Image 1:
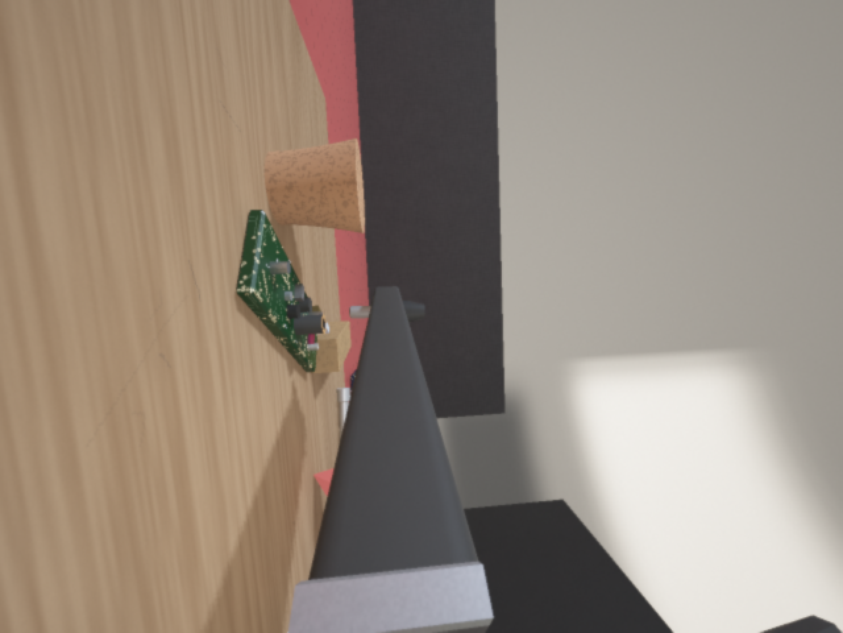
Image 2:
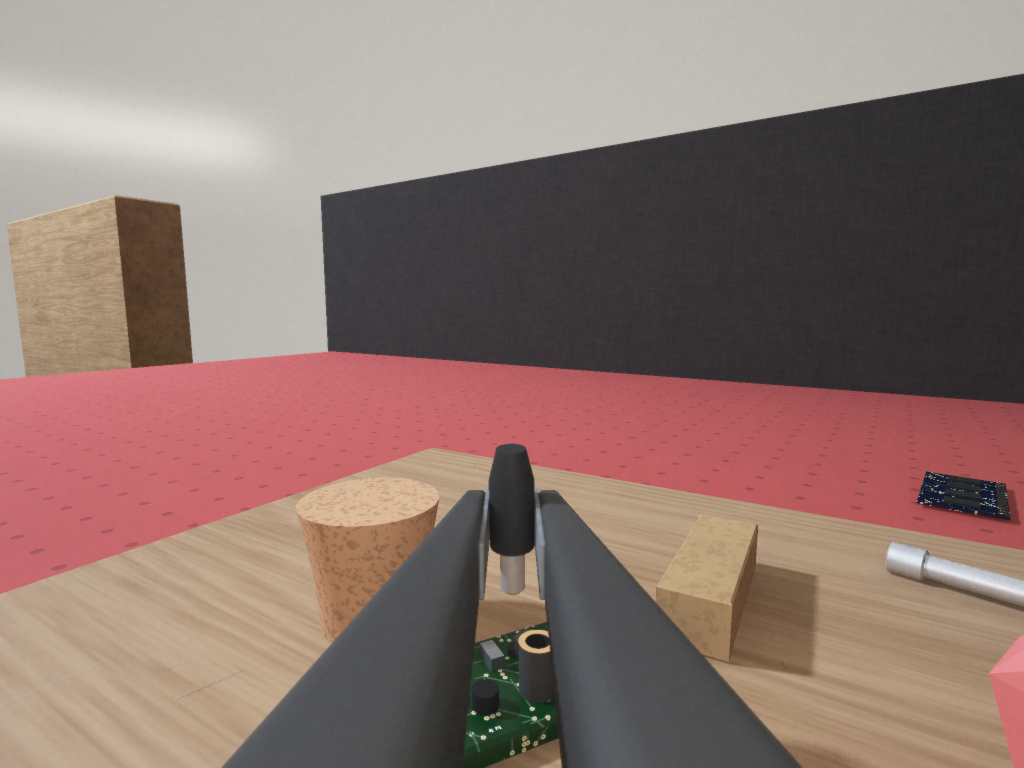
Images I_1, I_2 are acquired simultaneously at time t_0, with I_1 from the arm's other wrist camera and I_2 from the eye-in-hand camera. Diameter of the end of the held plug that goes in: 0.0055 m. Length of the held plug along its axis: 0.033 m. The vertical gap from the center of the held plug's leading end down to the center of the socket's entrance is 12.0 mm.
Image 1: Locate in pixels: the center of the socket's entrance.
[323, 324]
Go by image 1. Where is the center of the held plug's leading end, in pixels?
[349, 312]
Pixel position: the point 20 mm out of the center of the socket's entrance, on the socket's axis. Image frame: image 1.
[368, 321]
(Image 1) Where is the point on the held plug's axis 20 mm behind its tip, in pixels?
[394, 311]
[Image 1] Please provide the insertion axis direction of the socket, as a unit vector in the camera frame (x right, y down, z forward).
[-1.00, 0.05, -0.08]
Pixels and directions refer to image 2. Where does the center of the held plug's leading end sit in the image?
[512, 589]
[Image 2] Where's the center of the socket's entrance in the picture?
[537, 641]
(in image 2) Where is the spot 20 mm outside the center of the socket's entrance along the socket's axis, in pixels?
[538, 557]
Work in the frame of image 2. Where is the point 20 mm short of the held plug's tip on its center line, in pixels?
[511, 506]
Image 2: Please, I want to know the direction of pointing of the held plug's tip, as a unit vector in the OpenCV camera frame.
[0.01, 0.97, 0.22]
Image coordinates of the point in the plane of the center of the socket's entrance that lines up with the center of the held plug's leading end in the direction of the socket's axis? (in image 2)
[512, 639]
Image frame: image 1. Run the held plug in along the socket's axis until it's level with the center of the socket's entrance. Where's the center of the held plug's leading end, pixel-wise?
[322, 313]
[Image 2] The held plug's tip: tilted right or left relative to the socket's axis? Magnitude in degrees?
1° right
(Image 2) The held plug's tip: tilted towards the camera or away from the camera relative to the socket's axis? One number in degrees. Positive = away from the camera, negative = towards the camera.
5
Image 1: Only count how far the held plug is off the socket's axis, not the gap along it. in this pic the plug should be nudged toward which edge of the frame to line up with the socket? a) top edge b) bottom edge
b
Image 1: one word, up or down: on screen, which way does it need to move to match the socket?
down
